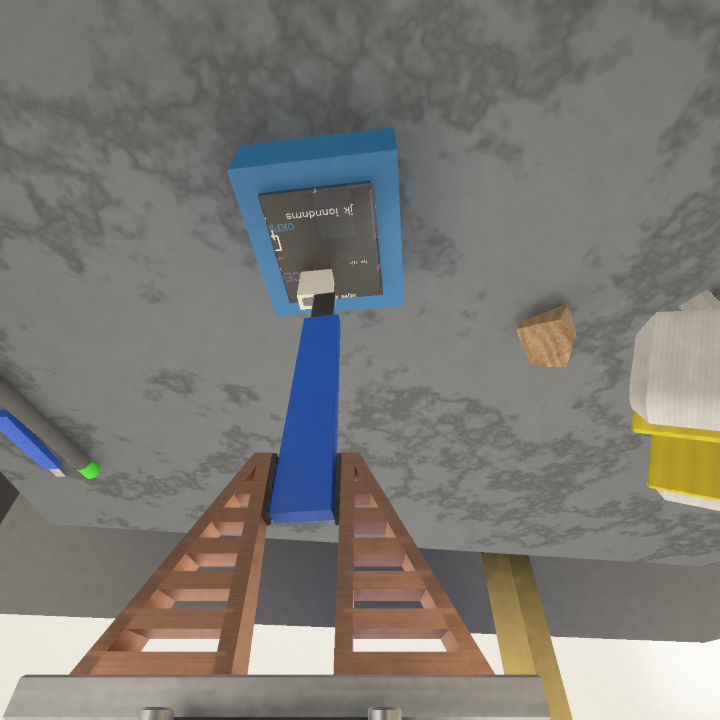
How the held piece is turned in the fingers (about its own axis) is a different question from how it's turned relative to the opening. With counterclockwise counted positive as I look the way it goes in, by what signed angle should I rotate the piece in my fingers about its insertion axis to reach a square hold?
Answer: -9°
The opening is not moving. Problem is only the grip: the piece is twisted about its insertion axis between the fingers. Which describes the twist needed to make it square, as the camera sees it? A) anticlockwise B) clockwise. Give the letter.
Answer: B
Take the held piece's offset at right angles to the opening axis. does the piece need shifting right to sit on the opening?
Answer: no
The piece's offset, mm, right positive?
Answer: 4 mm
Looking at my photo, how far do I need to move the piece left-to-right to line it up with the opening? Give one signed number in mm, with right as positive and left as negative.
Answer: -4 mm
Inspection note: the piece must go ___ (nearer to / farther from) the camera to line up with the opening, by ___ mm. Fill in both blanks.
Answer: Farther from, 3 mm
